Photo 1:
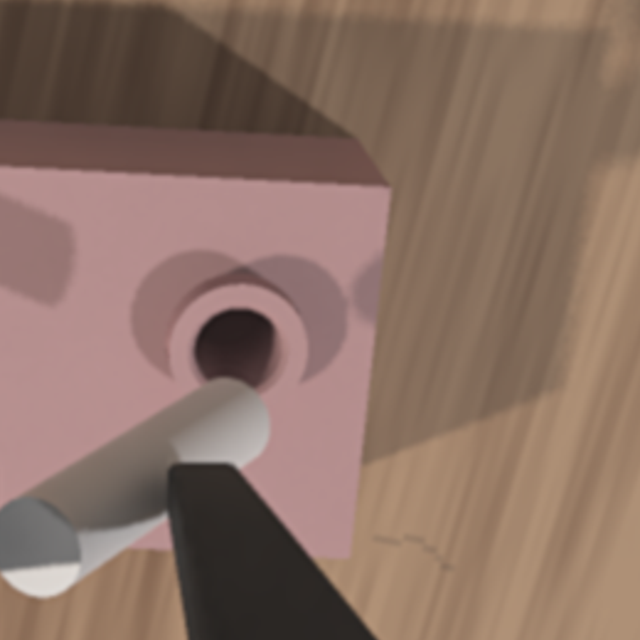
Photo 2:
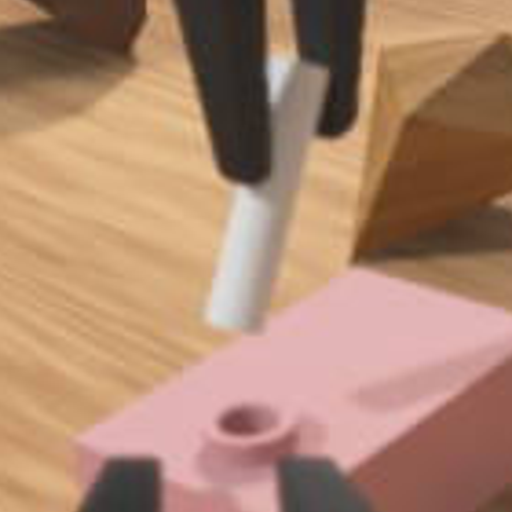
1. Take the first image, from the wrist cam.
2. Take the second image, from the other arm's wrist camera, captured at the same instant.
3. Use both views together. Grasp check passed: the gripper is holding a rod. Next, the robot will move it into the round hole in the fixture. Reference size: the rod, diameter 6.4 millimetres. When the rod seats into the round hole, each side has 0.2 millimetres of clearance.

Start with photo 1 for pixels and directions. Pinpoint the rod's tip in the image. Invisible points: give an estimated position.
(228, 421)
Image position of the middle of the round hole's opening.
(238, 351)
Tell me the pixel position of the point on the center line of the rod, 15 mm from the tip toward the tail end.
(136, 480)
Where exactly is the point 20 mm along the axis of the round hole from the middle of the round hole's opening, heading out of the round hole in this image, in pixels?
(266, 439)
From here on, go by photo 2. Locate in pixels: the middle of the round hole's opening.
(248, 419)
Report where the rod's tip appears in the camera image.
(234, 328)
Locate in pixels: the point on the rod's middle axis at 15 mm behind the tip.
(267, 192)
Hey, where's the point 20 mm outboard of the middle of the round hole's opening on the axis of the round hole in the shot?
(232, 253)
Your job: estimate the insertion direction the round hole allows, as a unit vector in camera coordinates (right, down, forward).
[0.11, 0.85, 0.51]
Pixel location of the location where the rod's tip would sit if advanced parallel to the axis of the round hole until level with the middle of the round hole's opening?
(242, 408)
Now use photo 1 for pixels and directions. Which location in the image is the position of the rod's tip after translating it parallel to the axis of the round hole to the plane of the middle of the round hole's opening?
(216, 379)
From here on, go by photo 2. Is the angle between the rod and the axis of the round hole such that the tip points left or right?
left
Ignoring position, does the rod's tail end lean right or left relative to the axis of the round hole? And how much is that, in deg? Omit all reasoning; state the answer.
19° right
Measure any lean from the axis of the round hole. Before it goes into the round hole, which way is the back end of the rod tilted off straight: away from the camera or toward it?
The back end is tilted 22° away from the camera.
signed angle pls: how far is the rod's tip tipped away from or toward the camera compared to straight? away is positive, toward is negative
-22°
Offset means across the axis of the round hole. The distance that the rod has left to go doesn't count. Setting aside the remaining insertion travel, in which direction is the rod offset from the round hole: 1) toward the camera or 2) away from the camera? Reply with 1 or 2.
2
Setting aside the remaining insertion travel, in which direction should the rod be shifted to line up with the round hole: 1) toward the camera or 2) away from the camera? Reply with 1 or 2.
1
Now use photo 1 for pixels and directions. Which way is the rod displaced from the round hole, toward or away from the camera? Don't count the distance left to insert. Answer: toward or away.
away
